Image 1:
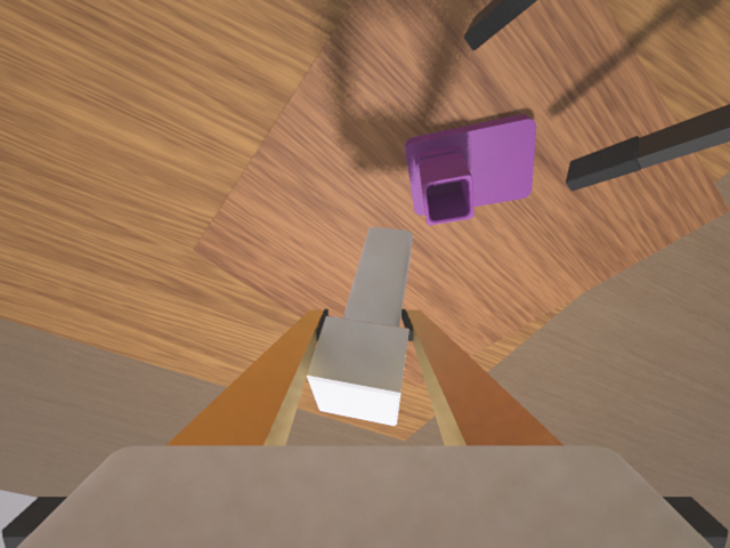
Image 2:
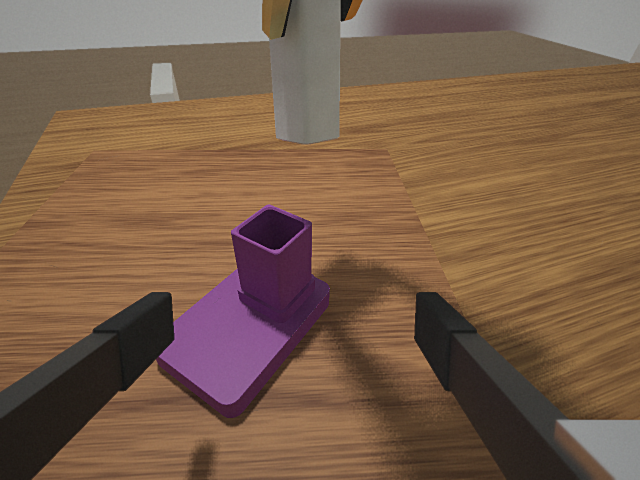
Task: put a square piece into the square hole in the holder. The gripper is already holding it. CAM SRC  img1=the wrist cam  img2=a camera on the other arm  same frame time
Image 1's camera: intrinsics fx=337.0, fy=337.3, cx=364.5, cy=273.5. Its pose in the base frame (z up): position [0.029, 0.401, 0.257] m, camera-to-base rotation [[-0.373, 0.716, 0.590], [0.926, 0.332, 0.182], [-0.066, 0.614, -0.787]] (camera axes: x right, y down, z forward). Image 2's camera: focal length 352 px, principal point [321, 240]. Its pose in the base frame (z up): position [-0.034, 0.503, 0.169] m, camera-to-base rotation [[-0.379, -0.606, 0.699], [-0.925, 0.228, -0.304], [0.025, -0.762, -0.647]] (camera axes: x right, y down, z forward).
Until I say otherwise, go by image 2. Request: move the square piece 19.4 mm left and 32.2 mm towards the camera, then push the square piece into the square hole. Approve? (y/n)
No. Tilt the square piece's back end 14 degrees towards the camera, pivoting on its tip. Turn it 13 degrees counterclockwise, as seen from its back end. Then make that move, and slide it straight in.
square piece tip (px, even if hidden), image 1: [390, 244]
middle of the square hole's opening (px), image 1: [448, 201]
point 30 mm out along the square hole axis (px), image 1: [455, 225]
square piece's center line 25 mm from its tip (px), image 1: [382, 276]
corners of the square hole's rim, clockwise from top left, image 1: [425, 186], [468, 178], [470, 216], [430, 222]
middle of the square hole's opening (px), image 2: [272, 226]
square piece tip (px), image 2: [307, 138]
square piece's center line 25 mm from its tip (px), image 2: [306, 84]
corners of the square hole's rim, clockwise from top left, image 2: [235, 230], [268, 206], [307, 222], [276, 250]
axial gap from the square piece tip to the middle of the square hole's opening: 31.0 mm
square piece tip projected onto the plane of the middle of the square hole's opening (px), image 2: [307, 190]
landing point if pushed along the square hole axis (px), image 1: [390, 218]
